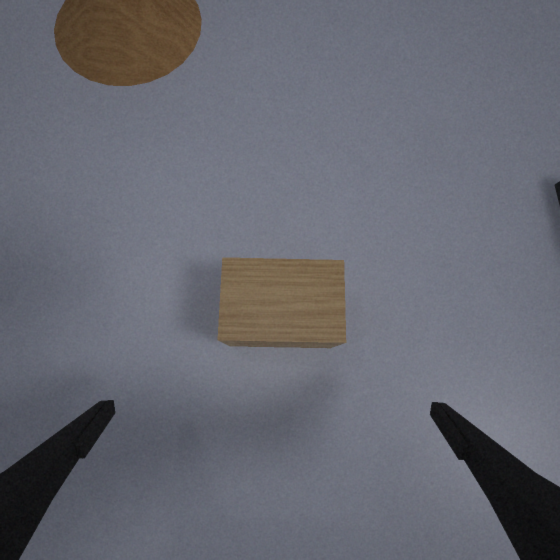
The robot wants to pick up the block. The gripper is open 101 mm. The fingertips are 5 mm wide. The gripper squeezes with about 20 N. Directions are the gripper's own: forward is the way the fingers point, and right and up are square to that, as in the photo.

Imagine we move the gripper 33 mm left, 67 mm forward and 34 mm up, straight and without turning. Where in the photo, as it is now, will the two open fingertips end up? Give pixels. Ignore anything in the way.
(97, 254) and (311, 257)

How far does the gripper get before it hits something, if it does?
About 63 mm

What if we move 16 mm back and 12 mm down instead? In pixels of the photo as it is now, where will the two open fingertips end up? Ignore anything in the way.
(95, 477) and (447, 478)

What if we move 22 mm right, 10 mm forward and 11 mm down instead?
(192, 416) and (473, 418)

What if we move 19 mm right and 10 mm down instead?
(177, 433) and (482, 435)
